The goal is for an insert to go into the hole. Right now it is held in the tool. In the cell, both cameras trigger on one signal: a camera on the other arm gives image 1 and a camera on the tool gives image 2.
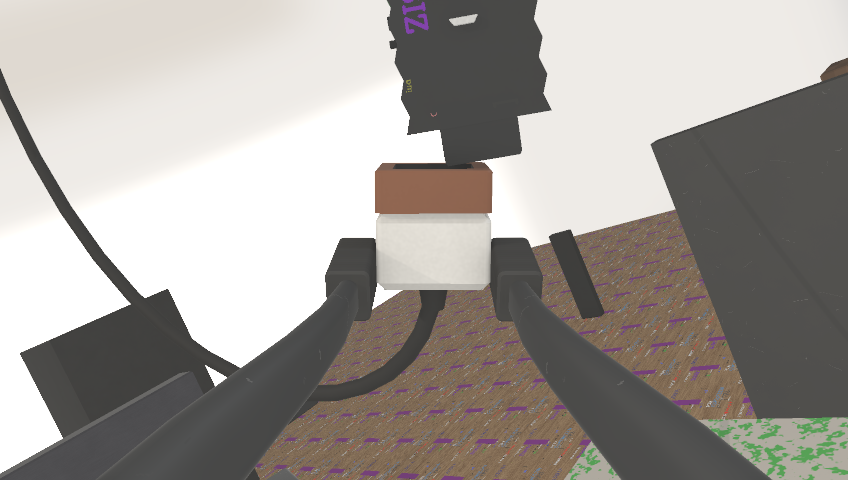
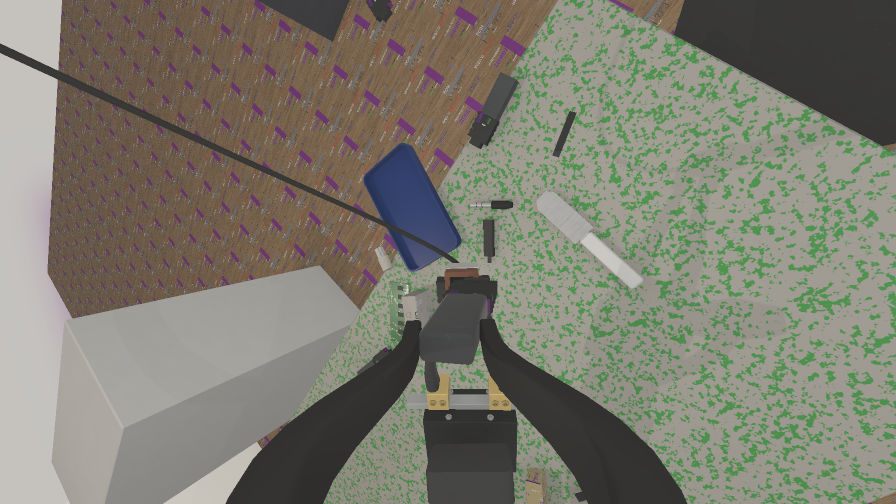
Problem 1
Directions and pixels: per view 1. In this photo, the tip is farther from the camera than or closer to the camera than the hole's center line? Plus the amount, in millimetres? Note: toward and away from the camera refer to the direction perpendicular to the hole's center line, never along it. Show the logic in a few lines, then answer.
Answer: View 1: tip at x=482, y=158, hole at x=433, y=166
View 2: tip at x=476, y=283, hole at x=461, y=284
Let g be the gap along the axis, d the offset away from view 1's camera, and s the offset to the right in view 1
s ≈ 9.8 mm
In view 1 it looks 1.4 mm out along the axis: 0.99 g + 0.1 d = 1.4
In view 2 it looks -1.1 mm out along the axis: 0.34 g - 0.94 d - 0.09 s = -1.1
Solving: g = 1.3 mm, d = 0.7 mm
So: Farther, 0.7 mm

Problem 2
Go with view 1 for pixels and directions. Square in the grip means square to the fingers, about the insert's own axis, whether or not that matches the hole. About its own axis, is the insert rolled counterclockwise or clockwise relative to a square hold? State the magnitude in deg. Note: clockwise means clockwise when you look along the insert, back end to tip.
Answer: Counterclockwise, 2°

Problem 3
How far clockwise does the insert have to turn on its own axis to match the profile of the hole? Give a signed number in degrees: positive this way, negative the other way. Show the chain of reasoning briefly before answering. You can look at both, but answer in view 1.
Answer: Across its tip, its midline runs from x=447, y=164 to x=517, y=152
Matched to the hole, that would run from x=447, y=164 to x=517, y=152
So it's rolled about 0°
So: 0

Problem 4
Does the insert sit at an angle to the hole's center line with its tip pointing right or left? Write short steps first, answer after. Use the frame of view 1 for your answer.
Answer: Tip at x=482, y=158
20 mm back along its center line: x=467, y=56
If it were straight, that would be at x=484, y=54
The difference has a component of 17.0 px left
At about 5.18 px/mm, that's 17.0 / 5.18 = 3.3 mm
Its back end leans asin(3.3 / 20) = 9° that way, so its tip points right
So: Right

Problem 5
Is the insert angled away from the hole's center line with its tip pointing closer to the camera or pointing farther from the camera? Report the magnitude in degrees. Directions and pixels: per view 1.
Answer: Closer, 1°
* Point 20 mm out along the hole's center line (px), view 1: x=433, y=62
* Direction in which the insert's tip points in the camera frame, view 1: [0.17, 0.97, 0.19]
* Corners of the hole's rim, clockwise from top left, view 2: x=449, y=277, x=473, y=276, x=474, y=290, x=450, y=291
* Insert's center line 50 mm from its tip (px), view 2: x=461, y=314
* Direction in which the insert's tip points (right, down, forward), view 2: [0.24, -0.22, 0.95]
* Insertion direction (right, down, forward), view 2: [0.07, -0.24, 0.97]
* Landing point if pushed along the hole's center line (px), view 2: x=476, y=283
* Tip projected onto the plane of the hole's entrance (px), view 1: x=482, y=165
